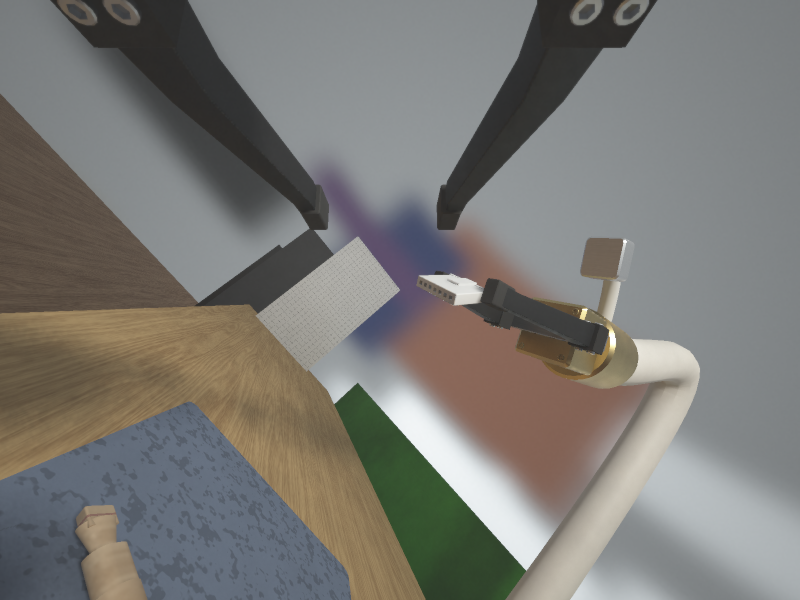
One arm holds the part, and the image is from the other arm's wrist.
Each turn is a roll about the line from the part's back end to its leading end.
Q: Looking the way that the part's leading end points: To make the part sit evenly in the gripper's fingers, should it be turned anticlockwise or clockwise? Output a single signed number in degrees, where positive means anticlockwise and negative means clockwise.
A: -11

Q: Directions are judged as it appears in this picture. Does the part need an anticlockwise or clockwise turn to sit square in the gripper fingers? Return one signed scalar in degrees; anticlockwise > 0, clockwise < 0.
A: 11
